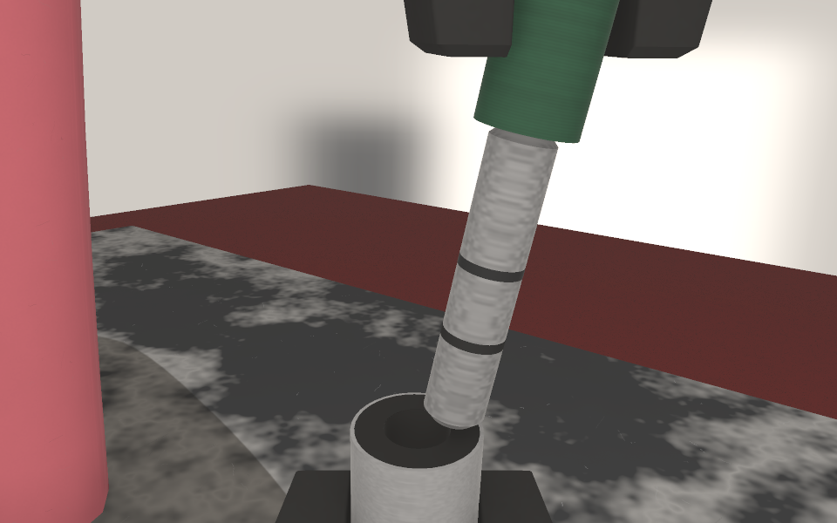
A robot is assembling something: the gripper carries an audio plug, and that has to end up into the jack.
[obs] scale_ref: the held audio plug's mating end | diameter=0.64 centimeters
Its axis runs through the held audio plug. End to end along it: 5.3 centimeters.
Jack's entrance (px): (417, 428)
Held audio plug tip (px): (452, 416)
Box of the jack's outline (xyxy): [383, 409, 450, 449]
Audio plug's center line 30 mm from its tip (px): (526, 128)
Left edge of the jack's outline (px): (383, 426)
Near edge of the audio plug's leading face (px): (452, 428)
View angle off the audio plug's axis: 59°
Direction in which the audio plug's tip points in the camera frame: [-0.20, 0.93, 0.32]
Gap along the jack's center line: 1 mm
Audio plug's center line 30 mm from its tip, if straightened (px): (467, 123)
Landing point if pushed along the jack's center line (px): (451, 425)
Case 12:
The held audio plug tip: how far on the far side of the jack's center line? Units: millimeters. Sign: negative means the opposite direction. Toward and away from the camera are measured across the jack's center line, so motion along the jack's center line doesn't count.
1
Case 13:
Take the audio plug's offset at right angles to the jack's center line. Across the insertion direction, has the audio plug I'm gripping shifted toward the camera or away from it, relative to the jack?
It has shifted away from the camera.
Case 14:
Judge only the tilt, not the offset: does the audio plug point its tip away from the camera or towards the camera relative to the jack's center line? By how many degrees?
Towards, 2°
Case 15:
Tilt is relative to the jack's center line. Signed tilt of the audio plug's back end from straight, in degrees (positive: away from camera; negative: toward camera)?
+2°
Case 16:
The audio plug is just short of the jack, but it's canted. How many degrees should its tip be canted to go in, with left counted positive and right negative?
-10°
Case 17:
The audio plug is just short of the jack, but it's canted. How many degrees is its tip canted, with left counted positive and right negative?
+10°
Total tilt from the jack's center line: 10°
